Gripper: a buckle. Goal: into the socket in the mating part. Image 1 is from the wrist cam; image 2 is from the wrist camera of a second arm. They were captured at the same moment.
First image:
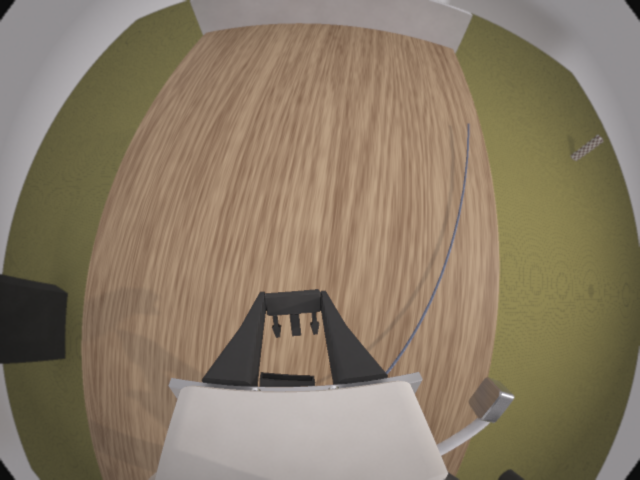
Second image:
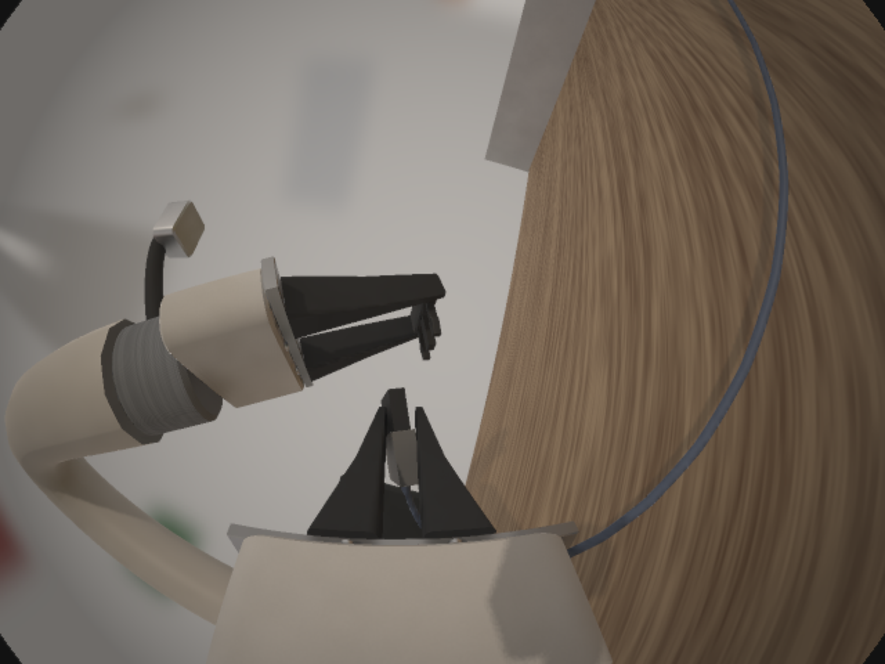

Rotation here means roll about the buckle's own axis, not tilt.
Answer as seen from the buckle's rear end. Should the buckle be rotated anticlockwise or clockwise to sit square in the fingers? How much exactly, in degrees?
1 deg clockwise
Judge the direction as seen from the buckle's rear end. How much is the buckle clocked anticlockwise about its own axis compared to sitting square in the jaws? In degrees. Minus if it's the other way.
1
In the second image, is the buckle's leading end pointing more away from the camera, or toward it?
Toward
